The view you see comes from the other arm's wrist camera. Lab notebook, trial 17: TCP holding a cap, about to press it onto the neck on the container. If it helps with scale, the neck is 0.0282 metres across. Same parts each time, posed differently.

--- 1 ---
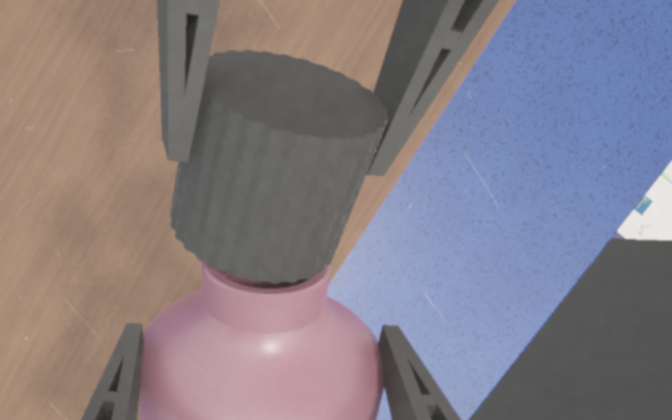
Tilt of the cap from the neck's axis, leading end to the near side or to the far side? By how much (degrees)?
5.4° to the far side

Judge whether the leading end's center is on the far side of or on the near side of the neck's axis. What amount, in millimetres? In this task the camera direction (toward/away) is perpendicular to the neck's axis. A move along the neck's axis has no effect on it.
0 mm

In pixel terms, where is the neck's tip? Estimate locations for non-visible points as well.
x=266, y=260

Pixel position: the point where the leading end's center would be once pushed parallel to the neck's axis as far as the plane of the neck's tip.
x=251, y=259

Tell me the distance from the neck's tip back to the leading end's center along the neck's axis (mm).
7

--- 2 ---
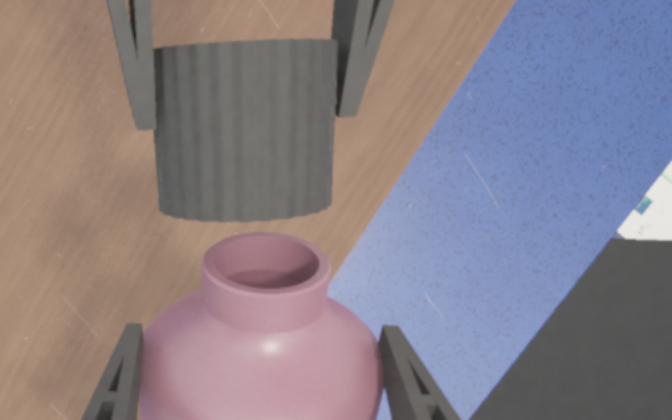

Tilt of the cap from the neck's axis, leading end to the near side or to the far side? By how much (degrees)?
14.6° to the near side

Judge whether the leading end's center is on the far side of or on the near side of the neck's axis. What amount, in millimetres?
2 mm to the far side

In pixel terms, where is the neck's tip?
x=266, y=260

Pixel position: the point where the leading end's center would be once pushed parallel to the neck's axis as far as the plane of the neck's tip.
x=242, y=255

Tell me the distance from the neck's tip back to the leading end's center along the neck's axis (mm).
12

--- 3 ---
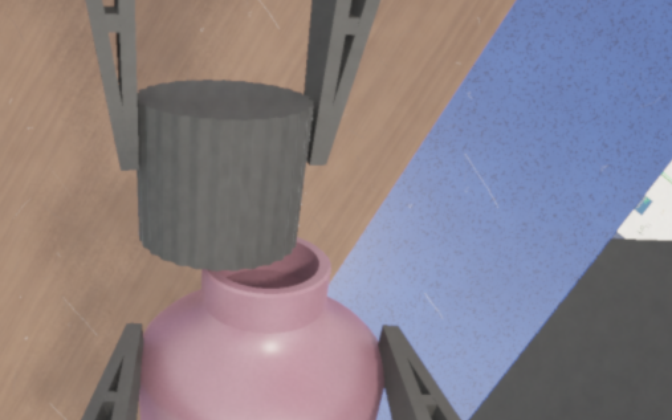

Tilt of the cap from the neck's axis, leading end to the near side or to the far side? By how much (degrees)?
4.1° to the near side

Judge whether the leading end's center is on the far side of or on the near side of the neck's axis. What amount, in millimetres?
8 mm to the far side

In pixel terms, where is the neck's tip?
x=266, y=260

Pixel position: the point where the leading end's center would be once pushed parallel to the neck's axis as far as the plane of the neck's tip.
x=217, y=241

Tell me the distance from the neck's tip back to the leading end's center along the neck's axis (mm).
2

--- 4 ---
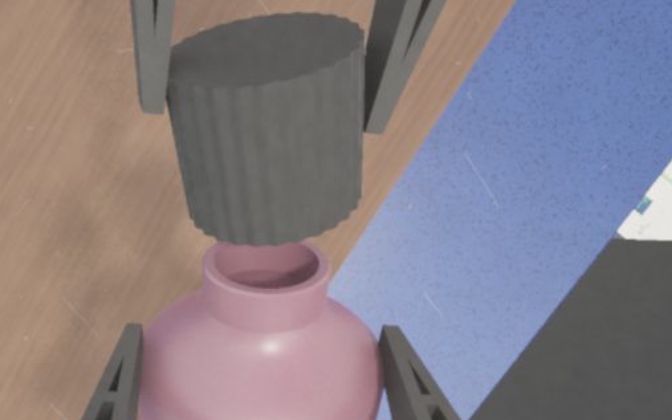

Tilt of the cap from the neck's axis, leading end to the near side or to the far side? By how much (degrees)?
6.0° to the far side

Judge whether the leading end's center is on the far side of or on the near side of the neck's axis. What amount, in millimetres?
2 mm to the far side

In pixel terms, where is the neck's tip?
x=266, y=260

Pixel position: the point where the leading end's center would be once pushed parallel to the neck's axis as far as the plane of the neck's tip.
x=269, y=255

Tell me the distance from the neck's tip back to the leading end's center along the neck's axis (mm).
13

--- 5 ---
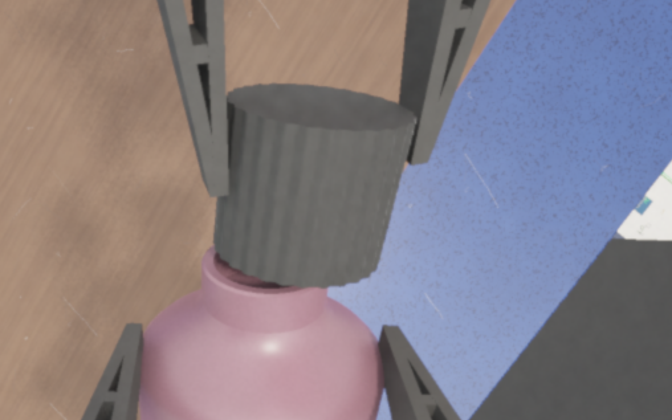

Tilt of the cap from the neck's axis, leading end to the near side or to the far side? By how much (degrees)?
4.2° to the near side

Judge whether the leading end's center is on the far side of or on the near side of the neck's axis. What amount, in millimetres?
1 mm to the far side

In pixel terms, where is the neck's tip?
x=266, y=260

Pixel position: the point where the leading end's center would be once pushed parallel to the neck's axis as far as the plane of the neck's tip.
x=294, y=259

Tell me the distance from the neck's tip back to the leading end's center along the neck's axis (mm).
3

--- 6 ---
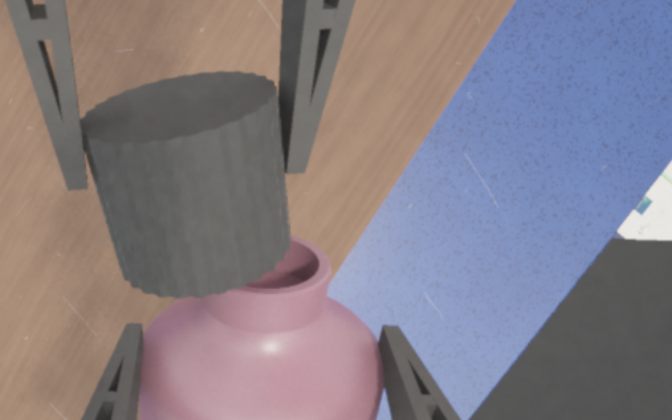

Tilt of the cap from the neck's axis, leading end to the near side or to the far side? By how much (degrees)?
0.9° to the far side

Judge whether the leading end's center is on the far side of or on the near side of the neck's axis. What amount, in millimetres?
5 mm to the near side

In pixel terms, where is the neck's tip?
x=266, y=260

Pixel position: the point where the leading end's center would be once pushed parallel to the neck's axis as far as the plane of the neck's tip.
x=204, y=271

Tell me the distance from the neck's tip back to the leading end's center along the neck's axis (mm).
5

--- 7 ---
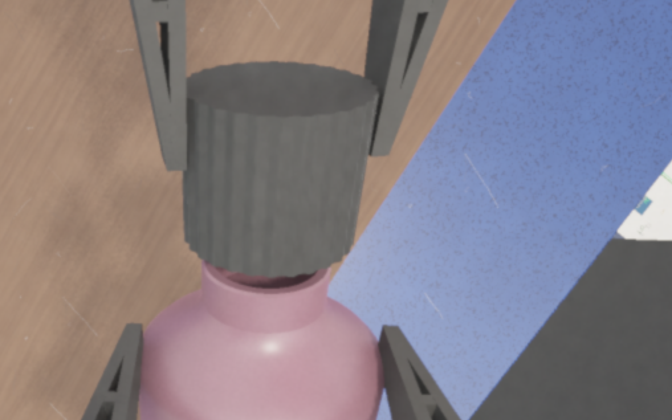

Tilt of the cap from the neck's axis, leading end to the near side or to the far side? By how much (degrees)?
0.0°

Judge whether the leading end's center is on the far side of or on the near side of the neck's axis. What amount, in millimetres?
0 mm

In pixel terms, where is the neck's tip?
x=266, y=260

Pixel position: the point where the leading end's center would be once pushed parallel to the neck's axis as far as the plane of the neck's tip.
x=266, y=260

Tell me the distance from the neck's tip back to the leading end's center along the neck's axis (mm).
6
